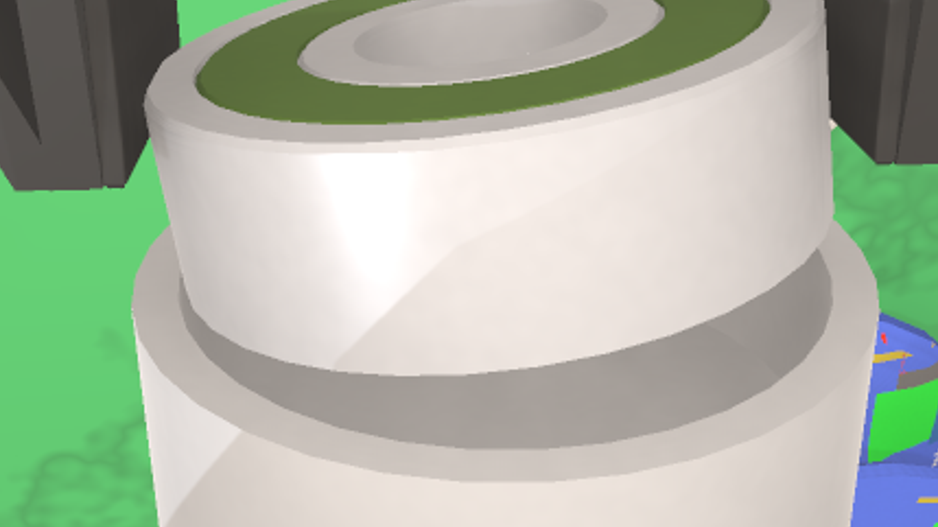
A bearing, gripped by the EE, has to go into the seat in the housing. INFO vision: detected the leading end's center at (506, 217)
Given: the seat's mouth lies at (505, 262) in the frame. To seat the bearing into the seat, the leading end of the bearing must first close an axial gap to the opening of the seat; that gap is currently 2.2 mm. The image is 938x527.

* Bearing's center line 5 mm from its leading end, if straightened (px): (506, 110)
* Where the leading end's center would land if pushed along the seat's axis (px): (505, 262)
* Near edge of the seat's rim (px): (504, 449)
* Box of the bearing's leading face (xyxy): [185, 112, 831, 374]
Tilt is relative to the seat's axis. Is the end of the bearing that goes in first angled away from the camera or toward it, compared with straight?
toward
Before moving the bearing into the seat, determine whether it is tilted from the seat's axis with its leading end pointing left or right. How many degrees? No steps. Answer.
8 degrees right
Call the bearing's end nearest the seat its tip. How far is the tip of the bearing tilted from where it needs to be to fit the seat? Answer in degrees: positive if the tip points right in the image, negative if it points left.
+8°
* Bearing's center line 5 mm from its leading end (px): (491, 108)
